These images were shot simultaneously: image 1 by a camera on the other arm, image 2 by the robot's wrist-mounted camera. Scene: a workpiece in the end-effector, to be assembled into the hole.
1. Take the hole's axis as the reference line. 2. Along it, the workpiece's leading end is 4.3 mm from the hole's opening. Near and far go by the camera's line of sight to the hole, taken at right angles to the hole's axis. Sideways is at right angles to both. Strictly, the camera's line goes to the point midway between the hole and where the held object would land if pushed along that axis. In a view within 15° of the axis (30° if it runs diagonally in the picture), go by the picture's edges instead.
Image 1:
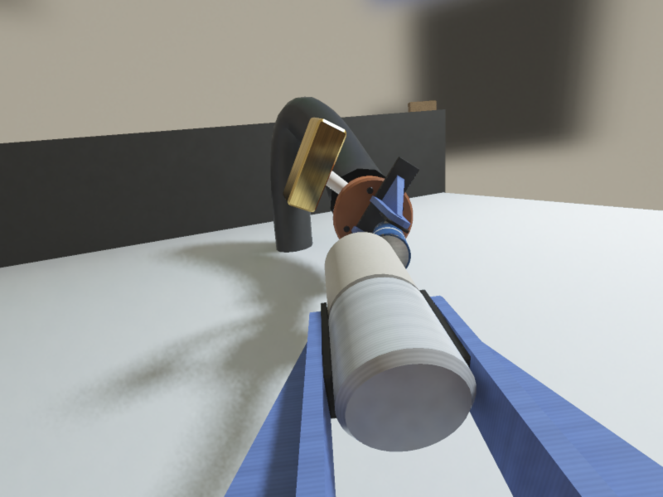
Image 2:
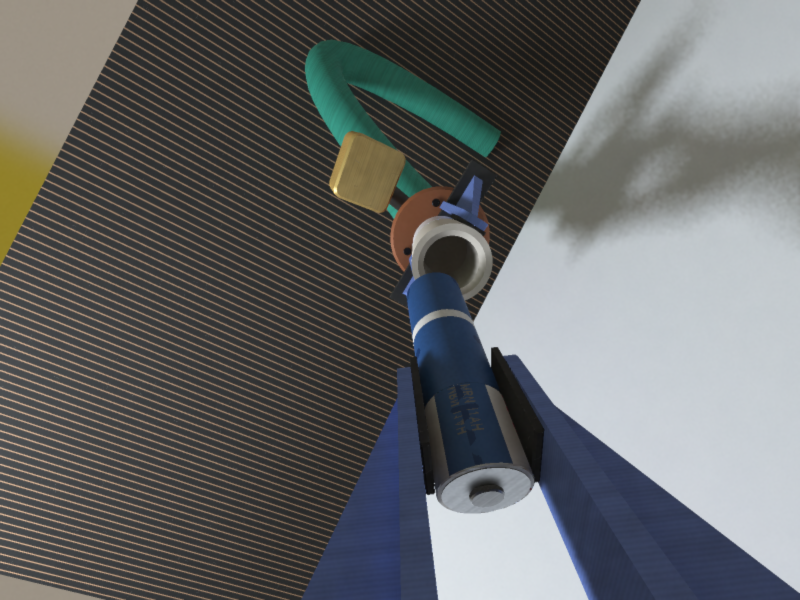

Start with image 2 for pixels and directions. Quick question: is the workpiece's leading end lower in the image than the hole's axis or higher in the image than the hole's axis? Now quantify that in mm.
9.8 mm lower

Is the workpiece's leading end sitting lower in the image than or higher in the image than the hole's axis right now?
Lower

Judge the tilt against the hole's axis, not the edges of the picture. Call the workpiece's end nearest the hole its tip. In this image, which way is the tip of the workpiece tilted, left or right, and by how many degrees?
Left, 6 degrees

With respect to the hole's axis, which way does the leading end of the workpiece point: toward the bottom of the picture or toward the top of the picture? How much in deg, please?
18 deg up

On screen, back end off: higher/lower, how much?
Lower, 18°

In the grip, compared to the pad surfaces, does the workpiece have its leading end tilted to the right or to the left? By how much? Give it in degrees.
0 deg

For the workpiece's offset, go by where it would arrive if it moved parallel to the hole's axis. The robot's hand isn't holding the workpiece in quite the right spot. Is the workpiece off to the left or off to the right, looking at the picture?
It's off to the left.
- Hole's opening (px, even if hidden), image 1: (360, 265)
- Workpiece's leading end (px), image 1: (387, 256)
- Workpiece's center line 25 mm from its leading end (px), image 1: (387, 245)
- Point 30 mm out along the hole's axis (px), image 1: (350, 237)
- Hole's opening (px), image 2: (451, 264)
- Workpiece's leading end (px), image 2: (433, 295)
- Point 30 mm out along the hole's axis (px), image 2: (463, 285)
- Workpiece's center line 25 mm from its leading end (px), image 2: (446, 344)
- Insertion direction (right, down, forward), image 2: [0.04, -0.28, 0.96]
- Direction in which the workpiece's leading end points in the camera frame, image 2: [-0.07, -0.57, 0.82]
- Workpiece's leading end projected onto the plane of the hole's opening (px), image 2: (432, 291)
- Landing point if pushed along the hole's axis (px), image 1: (390, 260)

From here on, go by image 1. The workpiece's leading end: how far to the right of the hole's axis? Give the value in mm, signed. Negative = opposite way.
11.2
